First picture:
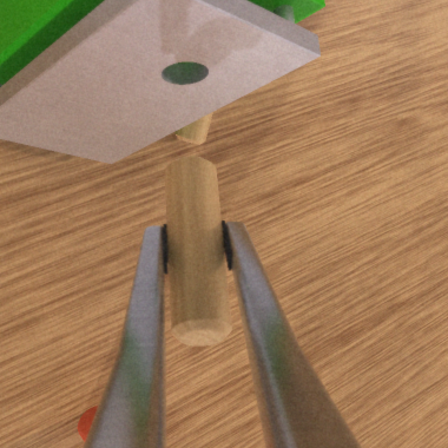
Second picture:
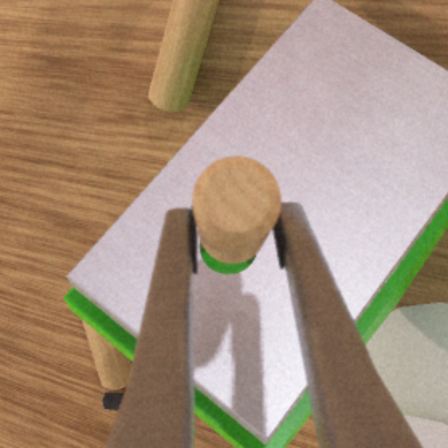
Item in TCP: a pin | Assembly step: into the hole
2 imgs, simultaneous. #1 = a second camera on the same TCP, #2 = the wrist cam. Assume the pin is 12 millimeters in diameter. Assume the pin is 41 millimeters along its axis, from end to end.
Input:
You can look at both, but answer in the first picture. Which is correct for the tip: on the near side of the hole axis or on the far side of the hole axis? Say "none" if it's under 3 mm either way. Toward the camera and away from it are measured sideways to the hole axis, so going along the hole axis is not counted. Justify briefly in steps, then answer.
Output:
The first picture: tip at (190, 167), hole at (185, 73)
The second picture: tip at (232, 230), hole at (228, 246)
Let g be the gap along the axis, d the offset away from the first picture's camera, and s the offset to the right in the first picture
s ≈ -0.3 mm
In the first picture it looks 21.5 mm out along the axis: 0.88 g + 0.47 d = 21.5
In the second picture it looks 2.8 mm out along the axis: 0.34 g + 0.94 d - 0.06 s = 2.8
Solving: g = 28.3 mm, d = -7.3 mm
=> near side
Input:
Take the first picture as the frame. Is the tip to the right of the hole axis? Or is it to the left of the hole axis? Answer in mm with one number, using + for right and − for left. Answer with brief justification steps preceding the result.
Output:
Tip at (190, 167), hole at (185, 73)
Gap along the axis ≈ 28.2 mm
Pushed straight in, it lands at (182, 59)
Its miss has a component of 1.3 px left
Scale that way ≈ 3.98 px/mm
Offset = 1.3 / 3.98 = 0.3 mm
=> -0.3
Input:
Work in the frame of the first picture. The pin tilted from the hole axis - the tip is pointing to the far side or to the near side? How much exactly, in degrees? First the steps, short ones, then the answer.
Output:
If it were straight, the pin would be seen about 70° from end-on
It's seen about 55° from end-on
Its back end leans 70 - 55 = 15° to the near side, so its tip points to the far side
=> 15 degrees to the far side
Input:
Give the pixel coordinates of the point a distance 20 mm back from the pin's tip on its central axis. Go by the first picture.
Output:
(195, 243)
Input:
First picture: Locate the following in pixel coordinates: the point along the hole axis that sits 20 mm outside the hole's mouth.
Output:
(189, 145)
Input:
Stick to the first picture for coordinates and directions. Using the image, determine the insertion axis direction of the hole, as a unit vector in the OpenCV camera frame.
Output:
[-0.05, -0.94, 0.34]
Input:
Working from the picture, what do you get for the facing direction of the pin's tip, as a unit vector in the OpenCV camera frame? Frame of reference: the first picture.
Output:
[-0.04, -0.82, 0.57]
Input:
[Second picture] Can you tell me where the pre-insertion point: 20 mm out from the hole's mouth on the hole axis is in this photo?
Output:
(227, 210)
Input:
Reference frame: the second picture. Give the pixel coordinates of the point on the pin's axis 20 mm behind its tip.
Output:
(234, 216)
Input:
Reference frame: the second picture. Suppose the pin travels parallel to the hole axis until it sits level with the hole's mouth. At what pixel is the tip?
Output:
(233, 279)
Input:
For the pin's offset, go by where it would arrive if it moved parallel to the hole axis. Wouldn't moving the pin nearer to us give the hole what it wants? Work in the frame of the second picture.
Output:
No
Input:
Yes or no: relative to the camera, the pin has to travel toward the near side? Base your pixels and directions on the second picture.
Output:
No
